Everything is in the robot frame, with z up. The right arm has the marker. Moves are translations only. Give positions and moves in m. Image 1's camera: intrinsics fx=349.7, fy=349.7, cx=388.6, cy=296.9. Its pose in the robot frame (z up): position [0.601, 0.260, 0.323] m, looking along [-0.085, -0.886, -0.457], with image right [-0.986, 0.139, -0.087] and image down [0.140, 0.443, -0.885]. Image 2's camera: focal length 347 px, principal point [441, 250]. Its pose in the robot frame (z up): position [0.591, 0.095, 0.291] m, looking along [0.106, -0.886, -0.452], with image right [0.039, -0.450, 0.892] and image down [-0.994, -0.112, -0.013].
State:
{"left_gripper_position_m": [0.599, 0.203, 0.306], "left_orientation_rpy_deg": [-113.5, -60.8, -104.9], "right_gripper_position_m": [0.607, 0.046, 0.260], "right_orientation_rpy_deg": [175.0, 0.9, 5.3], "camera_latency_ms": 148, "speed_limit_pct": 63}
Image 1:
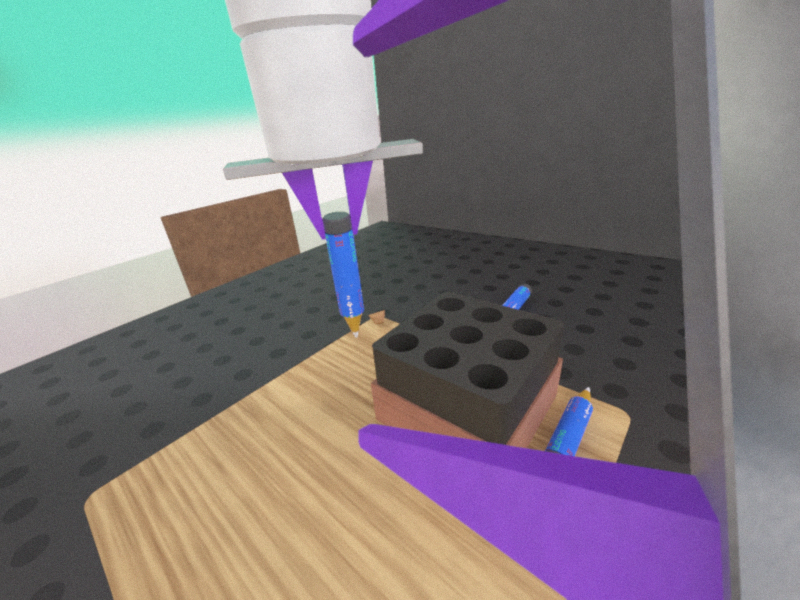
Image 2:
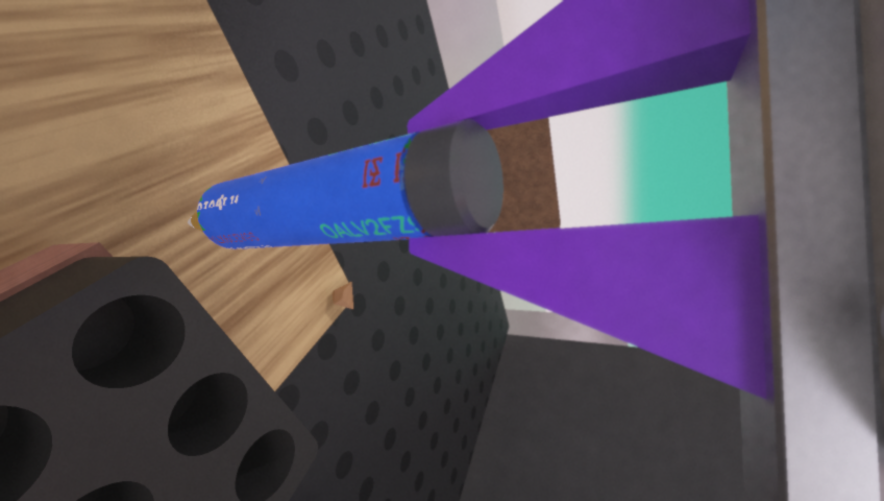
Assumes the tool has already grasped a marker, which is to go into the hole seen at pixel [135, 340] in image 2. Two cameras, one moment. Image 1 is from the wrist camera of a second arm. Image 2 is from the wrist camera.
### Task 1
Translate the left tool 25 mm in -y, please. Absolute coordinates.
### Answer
[0.599, 0.178, 0.306]
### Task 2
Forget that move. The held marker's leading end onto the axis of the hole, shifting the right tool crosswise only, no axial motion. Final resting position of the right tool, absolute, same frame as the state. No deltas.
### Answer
[0.574, 0.053, 0.260]
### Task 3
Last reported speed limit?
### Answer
63%
